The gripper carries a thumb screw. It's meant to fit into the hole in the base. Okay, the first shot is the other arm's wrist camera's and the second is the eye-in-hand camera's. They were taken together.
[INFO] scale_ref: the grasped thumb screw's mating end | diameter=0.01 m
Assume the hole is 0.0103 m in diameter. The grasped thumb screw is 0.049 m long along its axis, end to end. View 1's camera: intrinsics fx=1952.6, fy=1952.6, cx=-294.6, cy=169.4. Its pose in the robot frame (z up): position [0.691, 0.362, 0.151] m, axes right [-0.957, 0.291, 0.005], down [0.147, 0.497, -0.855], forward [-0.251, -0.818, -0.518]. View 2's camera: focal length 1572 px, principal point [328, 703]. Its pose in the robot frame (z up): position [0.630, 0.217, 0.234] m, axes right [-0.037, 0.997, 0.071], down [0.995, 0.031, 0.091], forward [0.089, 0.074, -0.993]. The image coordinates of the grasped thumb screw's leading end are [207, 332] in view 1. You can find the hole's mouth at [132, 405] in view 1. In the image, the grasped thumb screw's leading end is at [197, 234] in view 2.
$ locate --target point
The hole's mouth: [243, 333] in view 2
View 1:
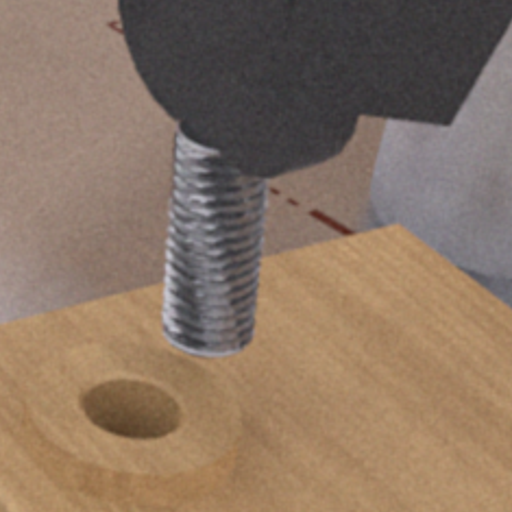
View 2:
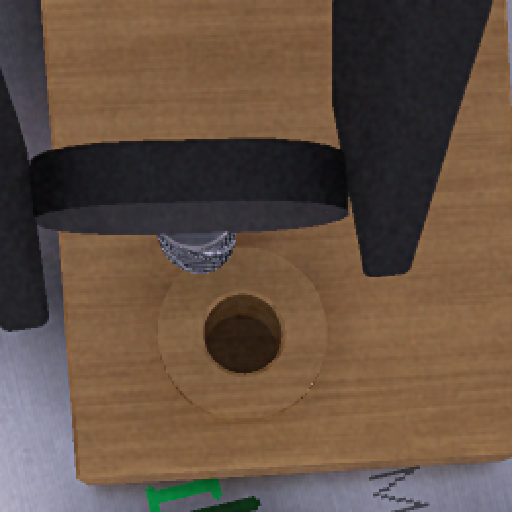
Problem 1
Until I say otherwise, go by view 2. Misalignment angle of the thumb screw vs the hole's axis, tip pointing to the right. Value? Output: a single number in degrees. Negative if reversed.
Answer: 0.5

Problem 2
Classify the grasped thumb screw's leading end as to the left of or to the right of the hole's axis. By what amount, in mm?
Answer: Left, 5.8 mm

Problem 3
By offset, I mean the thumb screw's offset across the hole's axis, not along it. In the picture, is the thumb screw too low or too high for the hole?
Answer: It's too high in the picture.

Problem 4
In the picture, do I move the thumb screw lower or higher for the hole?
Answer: Move it lower in the picture.

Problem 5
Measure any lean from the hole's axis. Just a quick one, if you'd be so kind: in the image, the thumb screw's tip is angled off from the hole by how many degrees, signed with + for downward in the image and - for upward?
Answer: -4.2°
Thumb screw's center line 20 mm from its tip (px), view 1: [220, 176]
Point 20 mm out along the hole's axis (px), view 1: [156, 245]
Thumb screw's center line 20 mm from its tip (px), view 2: [194, 212]
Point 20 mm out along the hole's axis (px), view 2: [246, 309]
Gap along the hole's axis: 2.6 mm
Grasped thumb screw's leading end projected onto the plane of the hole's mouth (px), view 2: [198, 238]
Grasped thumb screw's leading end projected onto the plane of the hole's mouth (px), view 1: [203, 352]
